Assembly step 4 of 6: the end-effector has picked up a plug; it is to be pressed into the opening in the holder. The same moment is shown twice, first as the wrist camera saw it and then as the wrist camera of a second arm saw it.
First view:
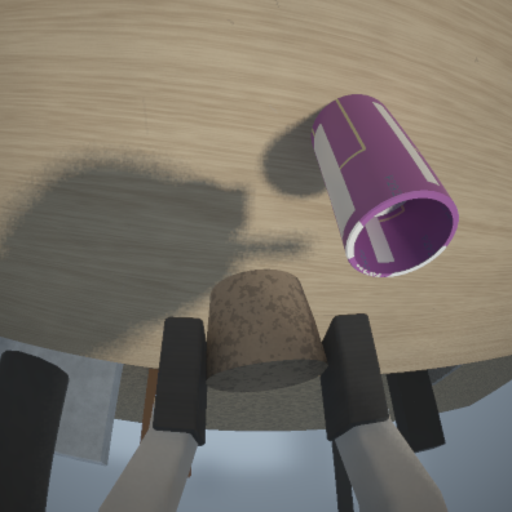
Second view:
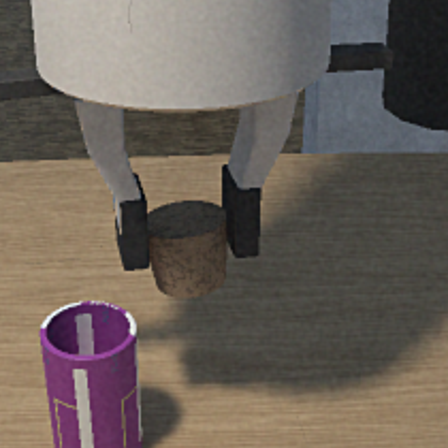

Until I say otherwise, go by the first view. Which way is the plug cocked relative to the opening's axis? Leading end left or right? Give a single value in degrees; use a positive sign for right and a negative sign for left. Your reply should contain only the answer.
-3
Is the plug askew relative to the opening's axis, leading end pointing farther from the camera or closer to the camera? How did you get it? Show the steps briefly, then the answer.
Leading end at (256,293)
20 mm back along its center line: (266,368)
If it were straight, that would be at (258,365)
The difference has a component of 4.9 px farther from the camera
At about 1.92 px/mm, that's 4.9 / 1.92 = 2.6 mm
Its back end leans asin(2.6 / 20) = 7° that way, so its leading end points closer to the camera
So: closer
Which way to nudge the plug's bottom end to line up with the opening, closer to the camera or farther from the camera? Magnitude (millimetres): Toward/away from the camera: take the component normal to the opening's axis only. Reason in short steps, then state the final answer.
The first view: leading end at (256,293), opening at (405,239)
The second view: leading end at (191,279), opening at (87,328)
Let g be the gap along the axis, d the offset away from the first view's camera, and s the offset to the right in the first view
s ≈ -39.5 mm
In the first view it looks -2.4 mm out along the axis: 0.8 g + 0.58 d + 0.17 s = -2.4
In the second view it looks 35.4 mm across the axis (right is positive): -0.38 d - 0.93 s = 35.4
Solving: g = 2.8 mm, d = 3.5 mm
So: closer, 3.5 mm
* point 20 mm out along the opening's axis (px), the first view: (432,307)
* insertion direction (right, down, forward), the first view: [0.00, -0.65, 0.76]
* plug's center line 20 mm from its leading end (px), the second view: (184,226)
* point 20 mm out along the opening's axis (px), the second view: (83,276)
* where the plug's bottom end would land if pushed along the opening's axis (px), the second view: (191,287)
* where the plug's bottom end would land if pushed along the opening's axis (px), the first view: (255,284)
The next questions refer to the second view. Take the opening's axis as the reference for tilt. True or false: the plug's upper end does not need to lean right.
false
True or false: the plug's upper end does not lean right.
true
